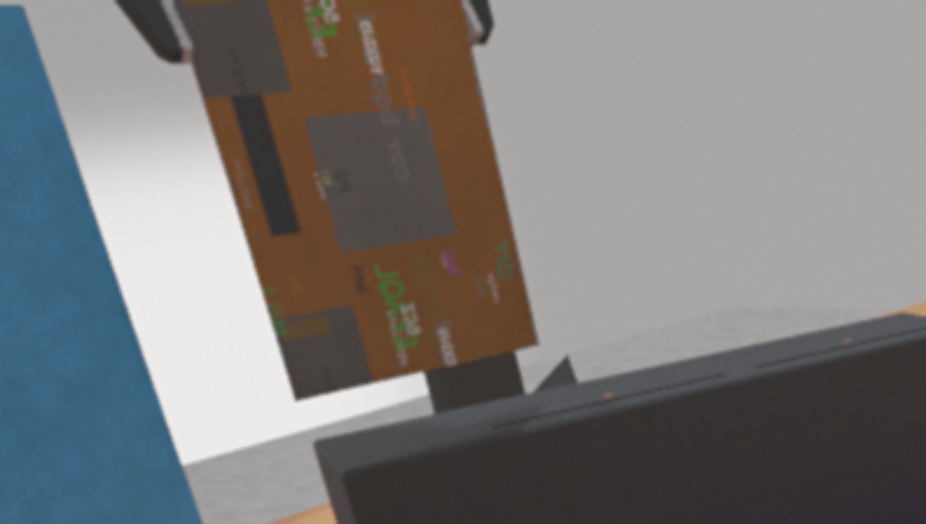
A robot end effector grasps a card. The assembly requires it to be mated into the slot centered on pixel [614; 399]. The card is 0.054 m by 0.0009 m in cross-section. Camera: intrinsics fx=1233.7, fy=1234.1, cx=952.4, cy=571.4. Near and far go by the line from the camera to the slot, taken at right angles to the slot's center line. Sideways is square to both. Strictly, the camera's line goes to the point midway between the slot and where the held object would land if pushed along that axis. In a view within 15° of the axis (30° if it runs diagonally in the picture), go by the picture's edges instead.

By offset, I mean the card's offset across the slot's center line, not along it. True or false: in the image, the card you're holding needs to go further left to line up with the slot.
False
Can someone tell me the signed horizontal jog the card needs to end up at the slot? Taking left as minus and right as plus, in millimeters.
+38 mm
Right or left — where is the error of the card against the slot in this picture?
Left
